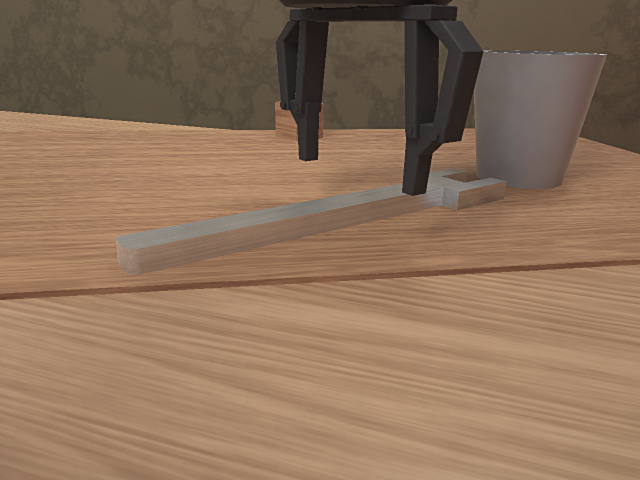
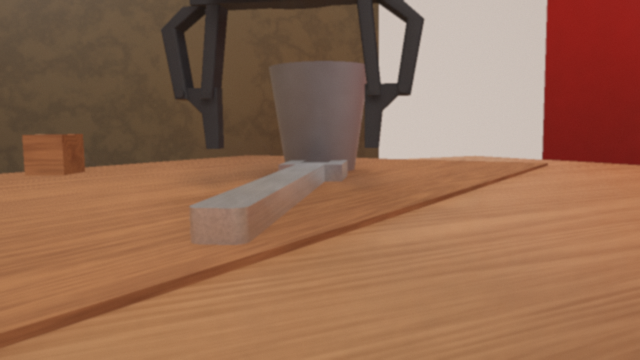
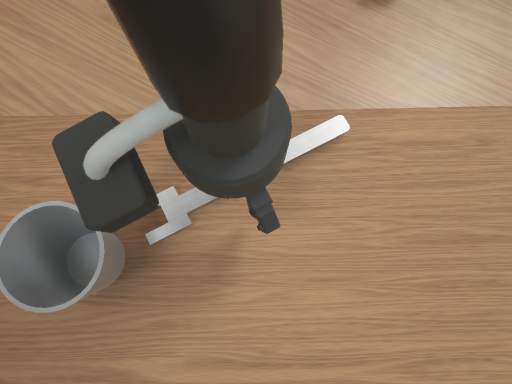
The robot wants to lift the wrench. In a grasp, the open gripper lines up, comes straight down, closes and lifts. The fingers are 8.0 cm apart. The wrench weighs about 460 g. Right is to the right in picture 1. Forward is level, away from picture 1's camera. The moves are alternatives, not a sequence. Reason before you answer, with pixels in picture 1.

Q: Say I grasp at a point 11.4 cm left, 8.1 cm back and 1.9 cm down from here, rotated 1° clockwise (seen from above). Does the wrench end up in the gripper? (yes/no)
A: Open fingertips: (65, 232) and (117, 296)
Their height above the table: 0.6 cm
Way in: clear.
Between the pads: nothing. They close 0.8 cm to the side of it.
Answer: no

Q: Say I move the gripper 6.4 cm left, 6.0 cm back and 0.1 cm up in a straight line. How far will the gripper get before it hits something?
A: Path of the gripper's tip: (355, 174) to (215, 200)
Height above the table: 2.5 cm to 2.6 cm
Nothing is in the way.
Answer: All the way
